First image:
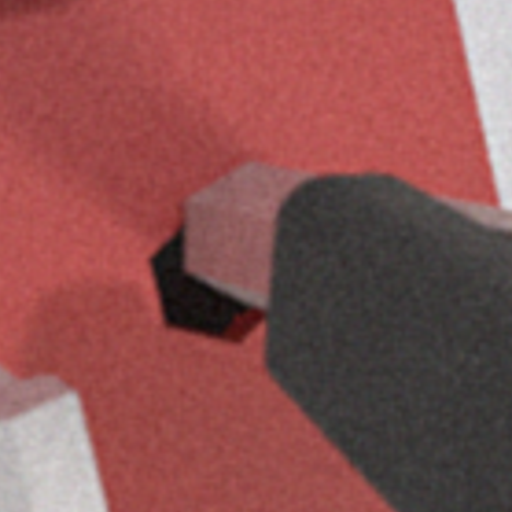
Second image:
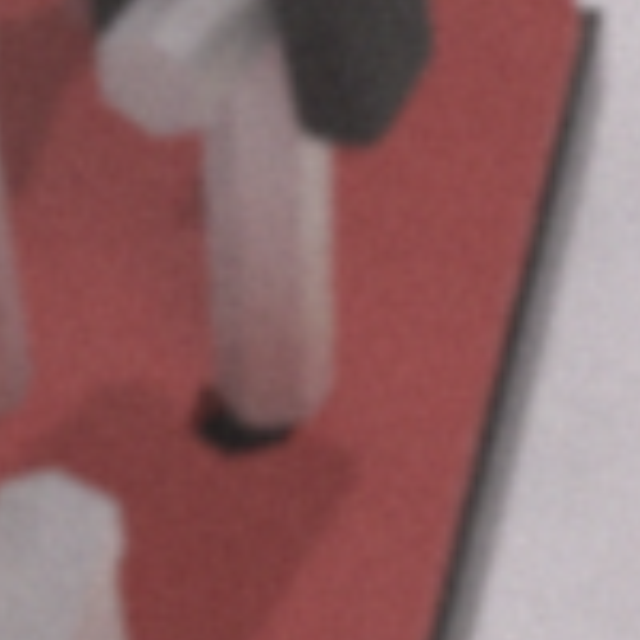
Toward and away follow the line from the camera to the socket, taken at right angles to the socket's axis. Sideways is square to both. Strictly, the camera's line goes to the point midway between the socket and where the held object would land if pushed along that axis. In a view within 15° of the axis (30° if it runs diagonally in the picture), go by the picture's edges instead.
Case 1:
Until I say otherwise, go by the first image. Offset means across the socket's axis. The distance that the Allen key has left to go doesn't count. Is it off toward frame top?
Yes
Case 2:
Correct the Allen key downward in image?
Yes
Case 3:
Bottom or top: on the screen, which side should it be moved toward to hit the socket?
bottom
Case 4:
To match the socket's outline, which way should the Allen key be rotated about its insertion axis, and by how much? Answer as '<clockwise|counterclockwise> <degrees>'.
counterclockwise 14
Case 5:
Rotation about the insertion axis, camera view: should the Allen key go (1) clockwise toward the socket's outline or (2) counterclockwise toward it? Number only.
2
